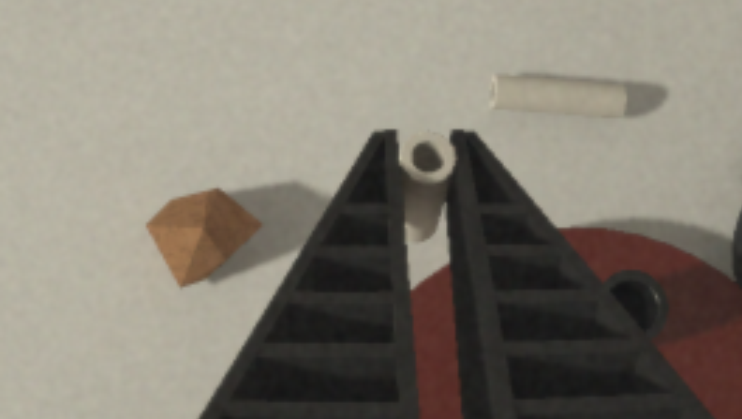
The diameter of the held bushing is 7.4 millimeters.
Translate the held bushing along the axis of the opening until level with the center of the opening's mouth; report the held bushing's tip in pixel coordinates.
[405, 239]
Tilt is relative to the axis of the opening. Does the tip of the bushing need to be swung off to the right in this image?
No.
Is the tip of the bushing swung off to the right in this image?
Yes.
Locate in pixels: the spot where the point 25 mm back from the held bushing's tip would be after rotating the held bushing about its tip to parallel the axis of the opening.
[438, 171]
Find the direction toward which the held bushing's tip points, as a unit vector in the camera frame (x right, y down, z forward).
[0.00, 0.39, 0.92]
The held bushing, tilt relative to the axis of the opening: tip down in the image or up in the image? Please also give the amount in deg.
Down, 2 degrees
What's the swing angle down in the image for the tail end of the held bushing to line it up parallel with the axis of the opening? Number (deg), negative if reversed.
+2
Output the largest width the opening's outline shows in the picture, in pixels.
54 px
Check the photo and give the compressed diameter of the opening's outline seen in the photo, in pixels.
51 px
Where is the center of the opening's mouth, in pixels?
[632, 306]
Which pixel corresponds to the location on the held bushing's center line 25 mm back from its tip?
[426, 165]
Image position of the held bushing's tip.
[414, 220]
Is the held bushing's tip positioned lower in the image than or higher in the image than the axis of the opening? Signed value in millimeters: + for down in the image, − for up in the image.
-11.7
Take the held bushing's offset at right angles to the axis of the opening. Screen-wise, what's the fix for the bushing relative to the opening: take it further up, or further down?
Take it further down on the screen.
